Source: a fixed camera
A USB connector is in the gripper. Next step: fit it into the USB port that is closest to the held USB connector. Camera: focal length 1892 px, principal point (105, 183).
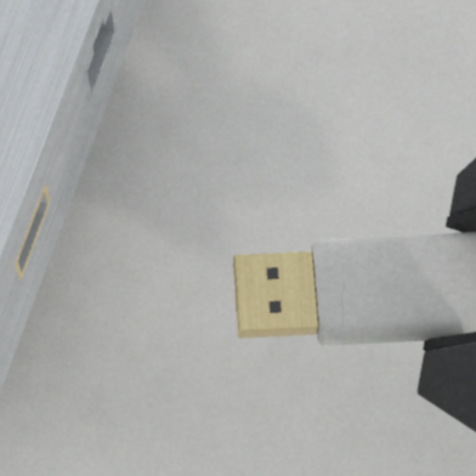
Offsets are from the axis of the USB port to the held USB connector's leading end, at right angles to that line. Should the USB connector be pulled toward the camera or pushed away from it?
pulled

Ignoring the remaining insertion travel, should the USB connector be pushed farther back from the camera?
No.

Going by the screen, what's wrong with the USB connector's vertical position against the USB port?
It's low

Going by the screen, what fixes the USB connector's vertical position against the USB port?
Bring it higher

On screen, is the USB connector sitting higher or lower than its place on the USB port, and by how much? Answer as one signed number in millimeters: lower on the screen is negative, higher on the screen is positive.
-2 mm

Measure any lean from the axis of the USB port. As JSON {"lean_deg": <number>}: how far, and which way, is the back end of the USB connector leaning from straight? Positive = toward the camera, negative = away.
{"lean_deg": -10}

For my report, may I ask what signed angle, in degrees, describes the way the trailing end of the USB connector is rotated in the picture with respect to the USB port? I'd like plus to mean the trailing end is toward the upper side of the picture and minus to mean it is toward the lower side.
+18°
